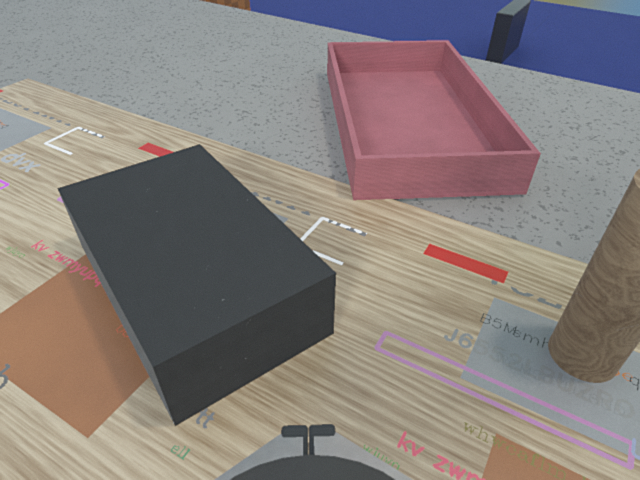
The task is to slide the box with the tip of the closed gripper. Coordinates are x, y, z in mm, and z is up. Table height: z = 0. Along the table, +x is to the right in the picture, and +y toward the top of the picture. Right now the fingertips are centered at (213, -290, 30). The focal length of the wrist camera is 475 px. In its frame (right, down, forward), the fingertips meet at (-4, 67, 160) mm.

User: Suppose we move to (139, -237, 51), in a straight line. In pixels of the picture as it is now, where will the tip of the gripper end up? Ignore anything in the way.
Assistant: (121, 281)

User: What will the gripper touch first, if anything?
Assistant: The box

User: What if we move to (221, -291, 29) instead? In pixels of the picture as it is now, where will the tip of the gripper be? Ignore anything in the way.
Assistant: (333, 442)

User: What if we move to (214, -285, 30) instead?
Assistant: (312, 423)
